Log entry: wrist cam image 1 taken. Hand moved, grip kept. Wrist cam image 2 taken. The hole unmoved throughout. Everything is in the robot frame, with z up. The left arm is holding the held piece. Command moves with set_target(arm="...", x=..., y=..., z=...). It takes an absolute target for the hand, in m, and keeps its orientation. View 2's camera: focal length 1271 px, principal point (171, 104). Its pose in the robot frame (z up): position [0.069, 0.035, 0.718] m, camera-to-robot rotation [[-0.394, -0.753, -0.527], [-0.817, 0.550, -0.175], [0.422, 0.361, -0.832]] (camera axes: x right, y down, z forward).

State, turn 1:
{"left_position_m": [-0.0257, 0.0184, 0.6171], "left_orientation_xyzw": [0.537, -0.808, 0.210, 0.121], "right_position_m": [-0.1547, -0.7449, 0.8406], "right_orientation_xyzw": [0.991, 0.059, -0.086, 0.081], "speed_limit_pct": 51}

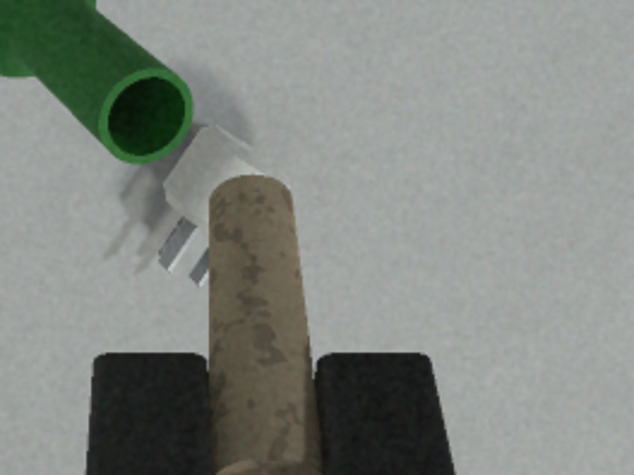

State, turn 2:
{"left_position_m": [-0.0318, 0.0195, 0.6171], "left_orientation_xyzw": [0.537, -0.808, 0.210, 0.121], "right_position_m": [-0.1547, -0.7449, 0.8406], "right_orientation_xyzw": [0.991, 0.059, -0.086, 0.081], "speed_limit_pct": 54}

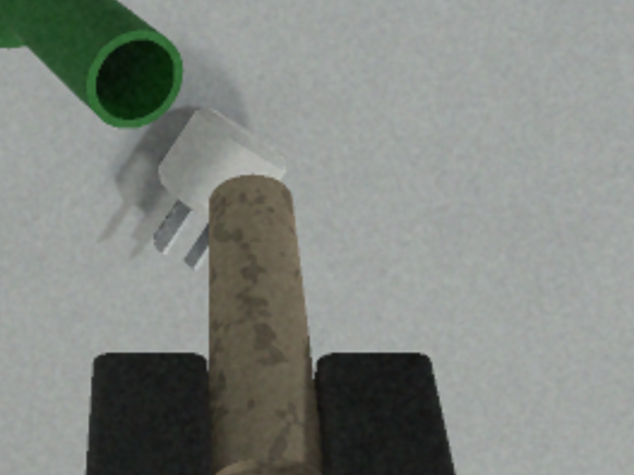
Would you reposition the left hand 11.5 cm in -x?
set_target(arm="left", x=-0.1468, y=0.0195, z=0.6171)
